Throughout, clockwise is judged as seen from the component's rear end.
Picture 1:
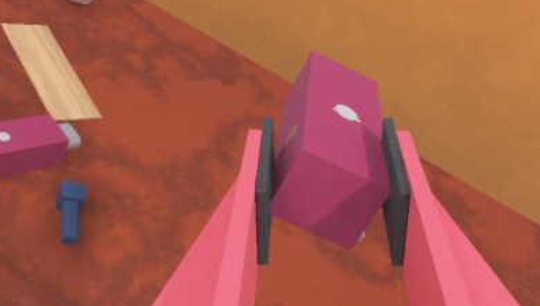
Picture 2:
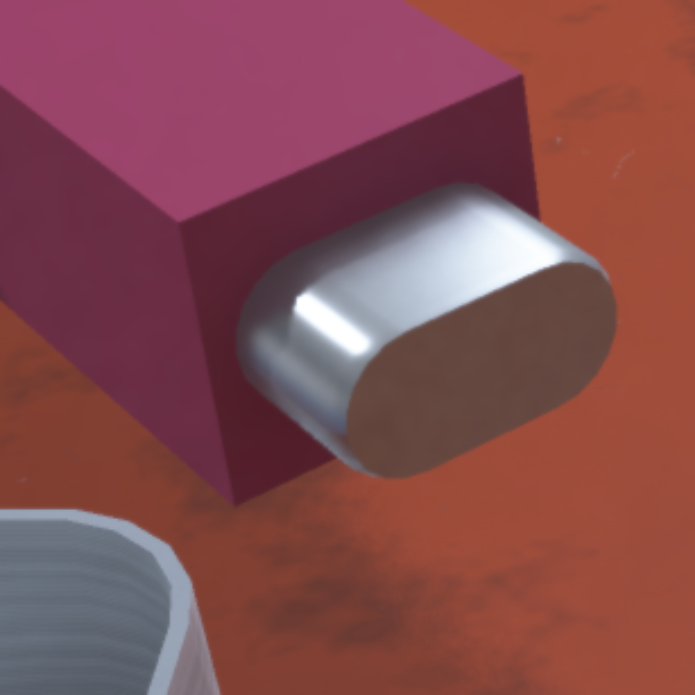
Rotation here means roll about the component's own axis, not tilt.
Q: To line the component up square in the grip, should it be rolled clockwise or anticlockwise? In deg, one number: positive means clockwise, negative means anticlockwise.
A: -26
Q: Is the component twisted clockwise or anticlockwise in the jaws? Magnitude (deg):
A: clockwise, 26°
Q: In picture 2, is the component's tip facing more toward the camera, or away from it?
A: toward
